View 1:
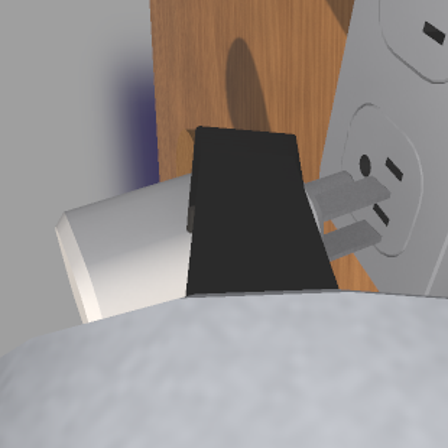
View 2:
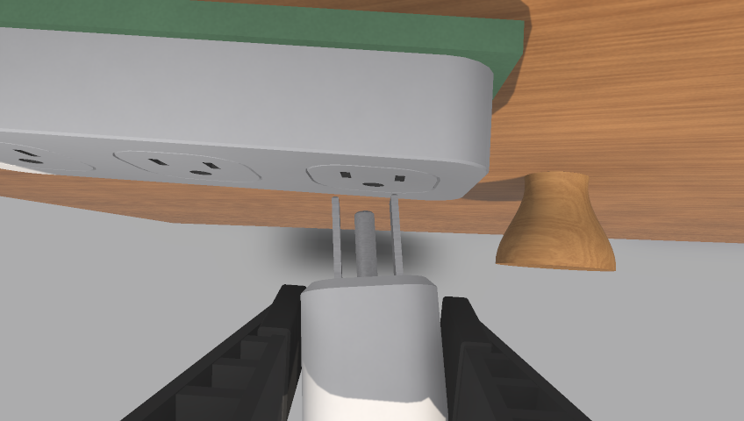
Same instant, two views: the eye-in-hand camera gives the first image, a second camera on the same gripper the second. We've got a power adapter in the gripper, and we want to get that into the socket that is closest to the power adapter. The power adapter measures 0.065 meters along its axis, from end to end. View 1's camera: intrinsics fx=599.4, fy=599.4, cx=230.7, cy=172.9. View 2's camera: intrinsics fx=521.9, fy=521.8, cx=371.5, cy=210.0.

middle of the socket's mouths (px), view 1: [376, 179]
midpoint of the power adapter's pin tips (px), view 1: [364, 194]
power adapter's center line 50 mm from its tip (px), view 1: [151, 270]
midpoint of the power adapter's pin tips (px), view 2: [364, 205]
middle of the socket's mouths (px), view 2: [373, 180]
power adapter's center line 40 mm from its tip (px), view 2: [373, 389]
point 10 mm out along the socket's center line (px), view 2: [370, 221]
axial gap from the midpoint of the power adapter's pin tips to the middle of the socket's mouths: 7.2 mm
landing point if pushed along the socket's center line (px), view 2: [366, 175]
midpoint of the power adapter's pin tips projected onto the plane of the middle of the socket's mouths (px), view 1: [392, 191]
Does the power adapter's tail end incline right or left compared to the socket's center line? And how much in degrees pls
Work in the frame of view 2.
right, 7 deg
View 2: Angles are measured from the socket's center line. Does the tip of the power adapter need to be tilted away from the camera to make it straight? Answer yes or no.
no
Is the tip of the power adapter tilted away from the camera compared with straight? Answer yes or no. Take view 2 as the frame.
yes
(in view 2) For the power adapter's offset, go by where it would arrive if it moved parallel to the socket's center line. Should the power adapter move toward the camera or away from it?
away
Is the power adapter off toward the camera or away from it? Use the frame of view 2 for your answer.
toward
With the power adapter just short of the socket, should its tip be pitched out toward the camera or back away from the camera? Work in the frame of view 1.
Out toward the camera
